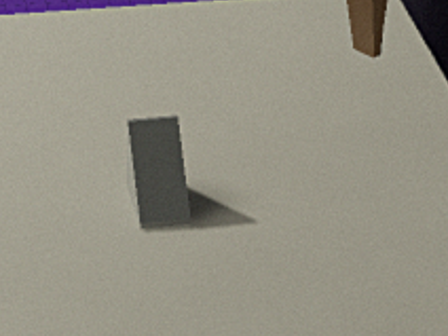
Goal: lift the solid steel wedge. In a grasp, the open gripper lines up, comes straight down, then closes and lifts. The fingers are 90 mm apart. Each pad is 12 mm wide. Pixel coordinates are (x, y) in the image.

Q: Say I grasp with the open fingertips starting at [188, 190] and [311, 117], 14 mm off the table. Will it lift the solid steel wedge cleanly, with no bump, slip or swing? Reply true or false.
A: false
